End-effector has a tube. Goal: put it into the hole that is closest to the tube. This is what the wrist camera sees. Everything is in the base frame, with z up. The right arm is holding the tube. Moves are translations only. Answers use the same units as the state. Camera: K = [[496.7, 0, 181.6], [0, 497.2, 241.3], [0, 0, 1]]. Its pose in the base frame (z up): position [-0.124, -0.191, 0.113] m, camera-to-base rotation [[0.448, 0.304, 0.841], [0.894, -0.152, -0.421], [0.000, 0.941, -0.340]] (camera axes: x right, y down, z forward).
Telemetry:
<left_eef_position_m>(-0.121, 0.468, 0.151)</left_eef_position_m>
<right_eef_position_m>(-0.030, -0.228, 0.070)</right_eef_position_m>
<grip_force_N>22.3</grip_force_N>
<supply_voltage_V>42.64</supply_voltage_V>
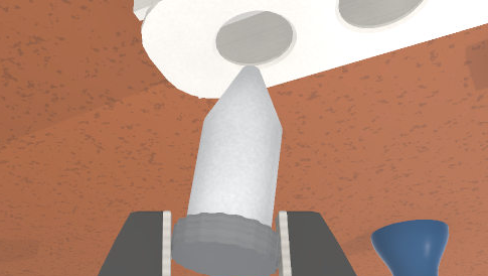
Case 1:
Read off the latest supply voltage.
42.64 V
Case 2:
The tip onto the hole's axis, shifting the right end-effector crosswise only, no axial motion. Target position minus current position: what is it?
(-0.001, 0.002, 0.000)
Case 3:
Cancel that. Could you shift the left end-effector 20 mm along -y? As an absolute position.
(-0.121, 0.448, 0.151)
